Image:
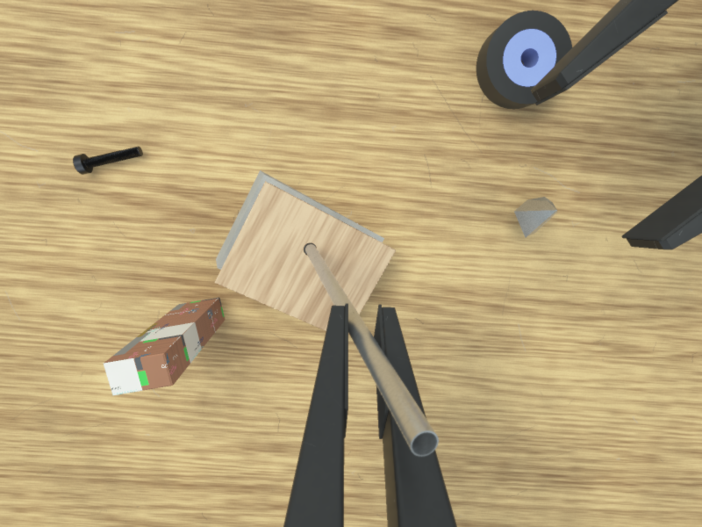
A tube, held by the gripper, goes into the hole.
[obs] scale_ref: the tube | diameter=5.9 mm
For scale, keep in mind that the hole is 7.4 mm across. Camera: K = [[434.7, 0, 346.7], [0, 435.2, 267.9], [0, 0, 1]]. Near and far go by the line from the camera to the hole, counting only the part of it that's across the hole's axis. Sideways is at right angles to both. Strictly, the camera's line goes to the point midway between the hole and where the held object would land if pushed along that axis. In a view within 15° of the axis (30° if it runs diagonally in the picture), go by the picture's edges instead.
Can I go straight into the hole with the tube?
No. Move the tube 0.6 mm away from the viewer. Then push it straight in.

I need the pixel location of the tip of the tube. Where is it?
(310, 249)

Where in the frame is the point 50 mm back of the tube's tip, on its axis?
(326, 277)

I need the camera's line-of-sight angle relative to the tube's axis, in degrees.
16°

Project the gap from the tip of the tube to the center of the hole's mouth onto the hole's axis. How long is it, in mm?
3.1 mm

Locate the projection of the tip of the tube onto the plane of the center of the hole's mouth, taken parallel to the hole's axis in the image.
(310, 248)

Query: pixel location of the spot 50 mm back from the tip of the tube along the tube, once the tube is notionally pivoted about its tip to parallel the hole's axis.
(323, 277)
